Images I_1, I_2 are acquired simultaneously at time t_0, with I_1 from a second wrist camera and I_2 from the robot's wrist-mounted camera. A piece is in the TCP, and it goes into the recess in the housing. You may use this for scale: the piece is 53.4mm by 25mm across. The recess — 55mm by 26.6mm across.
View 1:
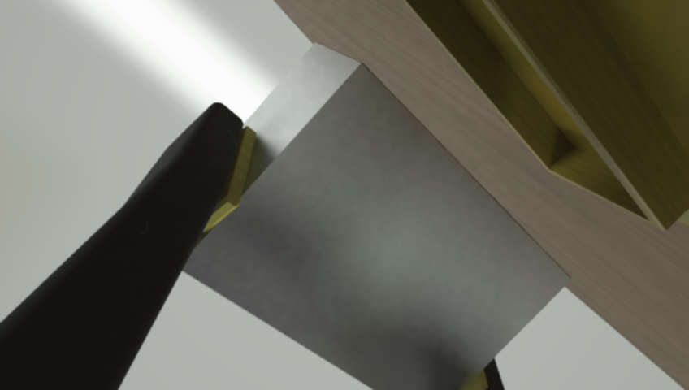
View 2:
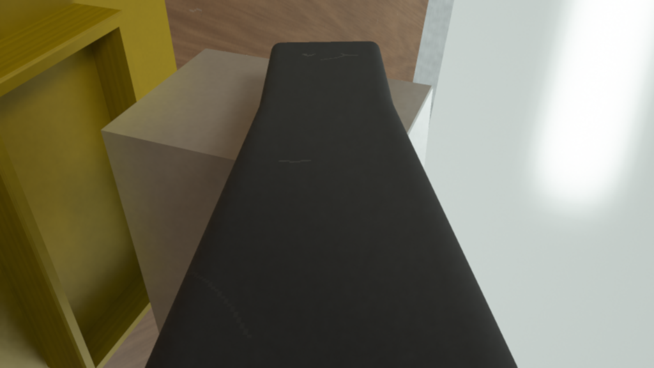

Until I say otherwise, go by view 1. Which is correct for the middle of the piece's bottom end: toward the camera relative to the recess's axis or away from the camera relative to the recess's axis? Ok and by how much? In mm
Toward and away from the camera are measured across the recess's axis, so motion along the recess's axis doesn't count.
0.5 mm away
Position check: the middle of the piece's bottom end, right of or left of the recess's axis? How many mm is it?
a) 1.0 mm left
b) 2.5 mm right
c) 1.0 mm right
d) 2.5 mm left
a
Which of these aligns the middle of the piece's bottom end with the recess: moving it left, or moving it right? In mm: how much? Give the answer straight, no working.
1.0 mm right
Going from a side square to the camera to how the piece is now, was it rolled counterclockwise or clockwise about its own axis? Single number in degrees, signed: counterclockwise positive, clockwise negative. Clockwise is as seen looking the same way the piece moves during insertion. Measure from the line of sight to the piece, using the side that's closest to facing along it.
-32
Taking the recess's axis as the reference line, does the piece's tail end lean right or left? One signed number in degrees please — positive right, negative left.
0
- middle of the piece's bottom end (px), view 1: (445, 160)
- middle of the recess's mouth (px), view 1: (515, 95)
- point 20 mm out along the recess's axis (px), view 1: (431, 185)
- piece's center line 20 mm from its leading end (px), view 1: (364, 247)
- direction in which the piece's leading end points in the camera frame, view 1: [0.67, -0.73, -0.09]
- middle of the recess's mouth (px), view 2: (106, 208)
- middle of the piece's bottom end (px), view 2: (187, 229)
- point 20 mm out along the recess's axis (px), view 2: (208, 236)
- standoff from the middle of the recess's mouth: 15.4 mm
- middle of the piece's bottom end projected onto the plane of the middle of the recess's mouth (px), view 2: (110, 208)
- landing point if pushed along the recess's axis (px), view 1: (509, 92)
